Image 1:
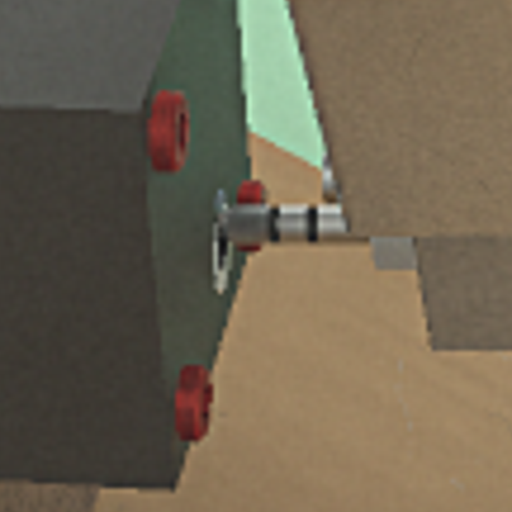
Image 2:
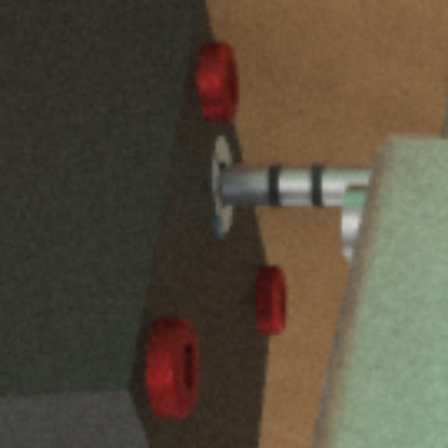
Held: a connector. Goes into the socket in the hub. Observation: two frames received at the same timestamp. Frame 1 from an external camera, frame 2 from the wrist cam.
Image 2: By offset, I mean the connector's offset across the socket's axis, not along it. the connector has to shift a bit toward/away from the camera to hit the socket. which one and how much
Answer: away, 2 mm
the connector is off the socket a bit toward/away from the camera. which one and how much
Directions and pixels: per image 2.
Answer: toward, 2 mm
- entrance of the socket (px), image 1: (222, 247)
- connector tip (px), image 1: (226, 225)
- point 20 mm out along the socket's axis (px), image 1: (441, 258)
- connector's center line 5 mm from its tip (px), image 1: (280, 225)
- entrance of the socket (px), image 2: (222, 183)
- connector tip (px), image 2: (221, 185)
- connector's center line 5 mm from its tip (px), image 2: (281, 185)
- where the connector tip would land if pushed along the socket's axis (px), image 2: (218, 185)
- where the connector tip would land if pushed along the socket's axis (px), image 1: (223, 225)
